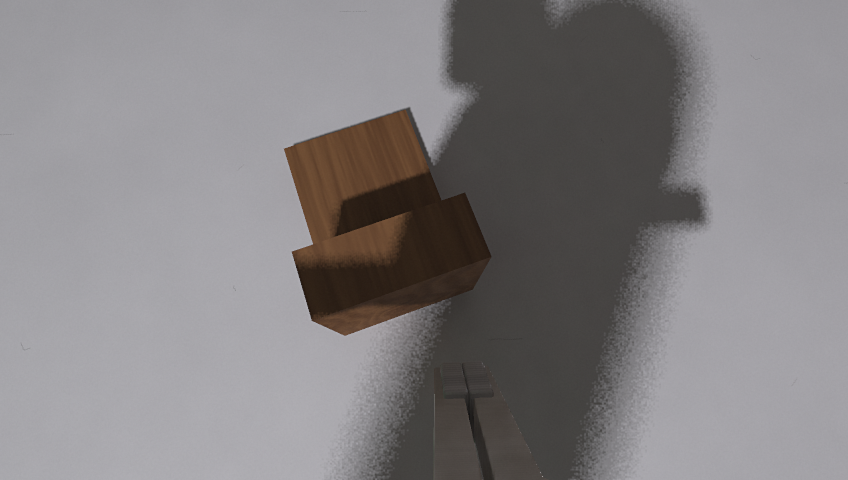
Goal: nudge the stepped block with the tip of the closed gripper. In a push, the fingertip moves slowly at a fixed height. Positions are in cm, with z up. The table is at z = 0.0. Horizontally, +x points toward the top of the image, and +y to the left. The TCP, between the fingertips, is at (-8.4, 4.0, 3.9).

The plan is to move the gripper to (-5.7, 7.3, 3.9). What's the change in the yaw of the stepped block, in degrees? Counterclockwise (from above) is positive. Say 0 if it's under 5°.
-21

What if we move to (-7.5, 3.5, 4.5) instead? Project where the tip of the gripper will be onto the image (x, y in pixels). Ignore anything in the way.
(484, 351)

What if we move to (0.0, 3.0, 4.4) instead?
(491, 103)

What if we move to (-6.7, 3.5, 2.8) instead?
(474, 327)

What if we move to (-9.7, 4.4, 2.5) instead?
(448, 429)

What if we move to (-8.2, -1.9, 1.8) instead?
(645, 376)

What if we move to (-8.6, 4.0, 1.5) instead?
(456, 389)
